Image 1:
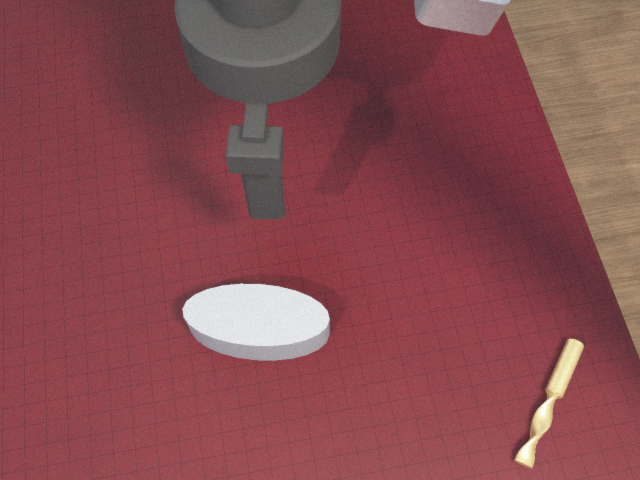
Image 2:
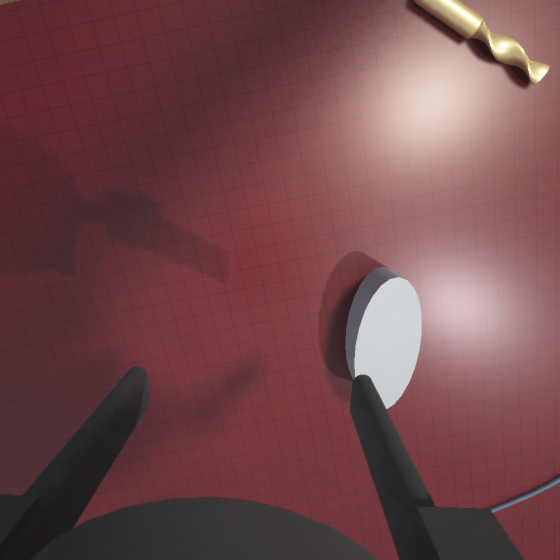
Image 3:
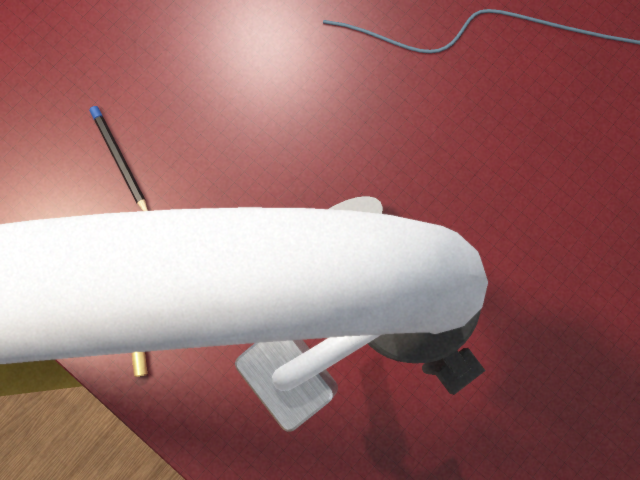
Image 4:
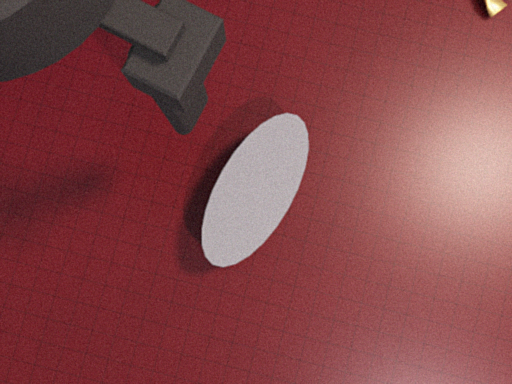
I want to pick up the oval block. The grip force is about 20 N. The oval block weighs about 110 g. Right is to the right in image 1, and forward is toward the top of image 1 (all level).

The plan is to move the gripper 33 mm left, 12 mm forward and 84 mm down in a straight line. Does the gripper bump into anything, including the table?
No
